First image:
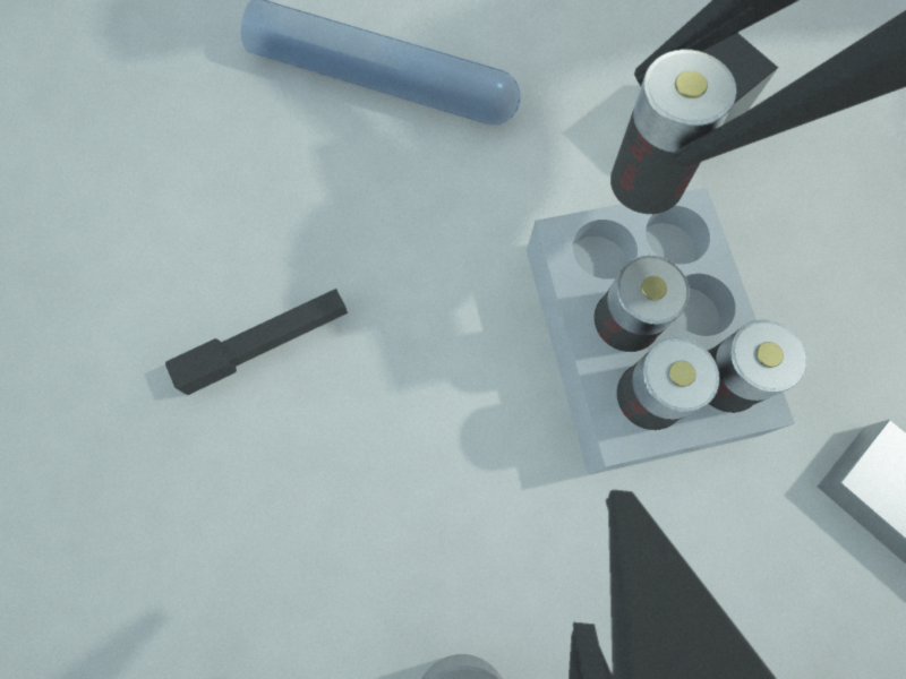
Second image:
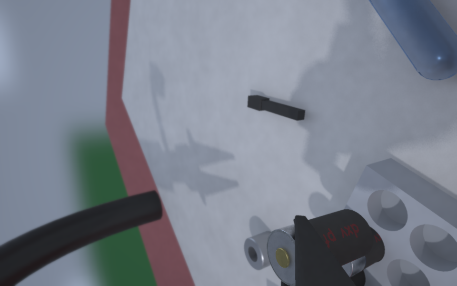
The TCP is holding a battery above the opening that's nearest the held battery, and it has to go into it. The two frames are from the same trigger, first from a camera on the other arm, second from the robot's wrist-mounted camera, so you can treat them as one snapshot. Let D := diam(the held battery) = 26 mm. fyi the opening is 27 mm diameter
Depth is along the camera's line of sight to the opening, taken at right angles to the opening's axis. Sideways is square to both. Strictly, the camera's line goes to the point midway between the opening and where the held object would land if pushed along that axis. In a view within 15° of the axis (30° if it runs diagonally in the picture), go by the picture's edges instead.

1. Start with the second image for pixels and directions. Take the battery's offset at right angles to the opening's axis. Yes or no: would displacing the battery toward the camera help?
No

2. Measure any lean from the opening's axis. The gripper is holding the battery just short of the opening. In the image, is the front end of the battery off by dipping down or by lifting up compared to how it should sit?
down

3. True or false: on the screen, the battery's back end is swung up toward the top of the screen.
True

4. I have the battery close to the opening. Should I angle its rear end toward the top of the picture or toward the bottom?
Bottom

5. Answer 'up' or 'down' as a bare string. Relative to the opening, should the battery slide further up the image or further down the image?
up

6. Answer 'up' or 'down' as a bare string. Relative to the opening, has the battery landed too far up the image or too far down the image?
down
